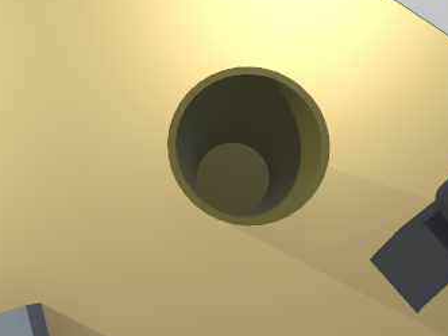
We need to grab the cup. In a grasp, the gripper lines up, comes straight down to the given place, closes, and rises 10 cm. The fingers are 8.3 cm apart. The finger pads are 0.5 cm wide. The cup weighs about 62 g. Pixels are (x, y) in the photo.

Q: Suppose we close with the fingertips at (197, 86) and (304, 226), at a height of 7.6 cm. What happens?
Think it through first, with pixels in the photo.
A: Way in: clear.
The fingers overlap it by 2.4 cm from their tips.
Width at the pads: 6.9 cm
Once gripped, the pads press on it head-on.
Weight: about 62 g
Center of mass: (239, 165), 0.4 cm horizontally from the middle of where it's gripped
The pads can hold that.
Answer: It's held firmly, and lifts cleanly.
